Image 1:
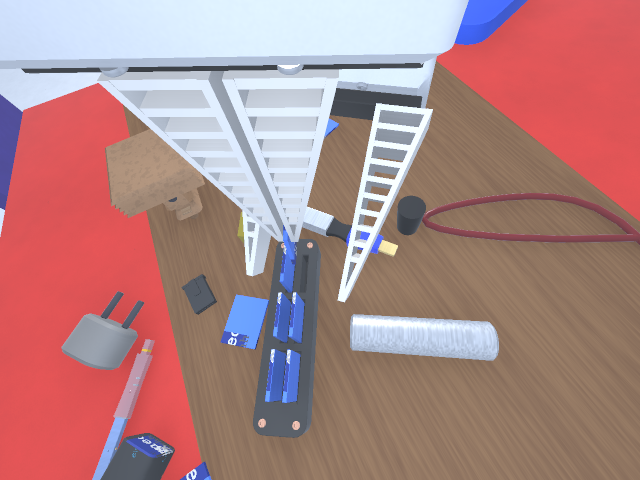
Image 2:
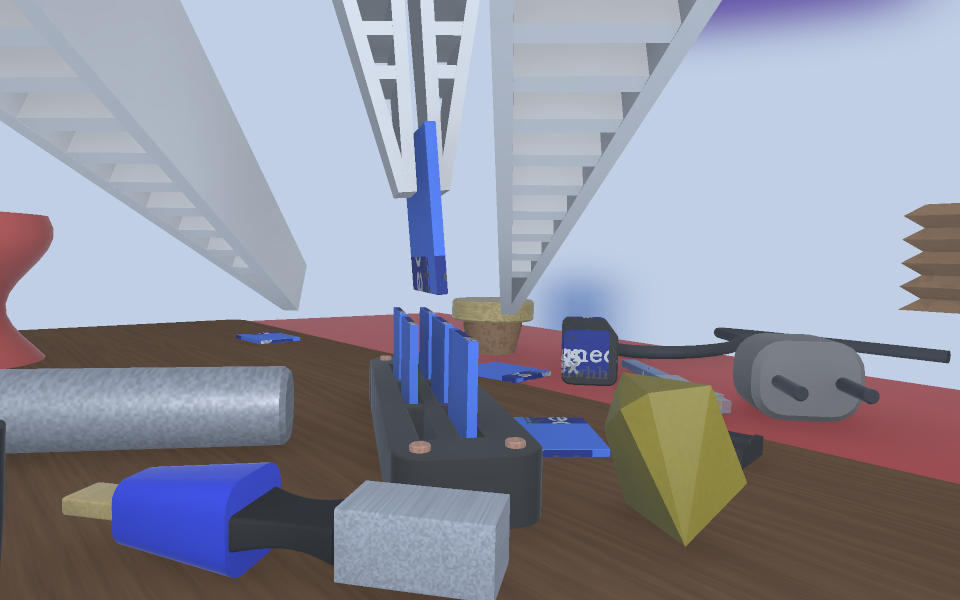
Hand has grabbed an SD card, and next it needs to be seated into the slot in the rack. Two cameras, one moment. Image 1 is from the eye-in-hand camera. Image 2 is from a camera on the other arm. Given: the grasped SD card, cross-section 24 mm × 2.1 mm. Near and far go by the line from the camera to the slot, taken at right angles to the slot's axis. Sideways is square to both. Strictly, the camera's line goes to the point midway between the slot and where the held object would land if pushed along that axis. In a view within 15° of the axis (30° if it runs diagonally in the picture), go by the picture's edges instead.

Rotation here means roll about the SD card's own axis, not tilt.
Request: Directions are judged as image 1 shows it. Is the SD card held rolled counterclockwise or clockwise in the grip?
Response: counterclockwise
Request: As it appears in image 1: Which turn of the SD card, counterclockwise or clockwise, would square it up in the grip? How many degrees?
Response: clockwise, 4°
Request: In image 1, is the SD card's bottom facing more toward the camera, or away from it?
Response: away
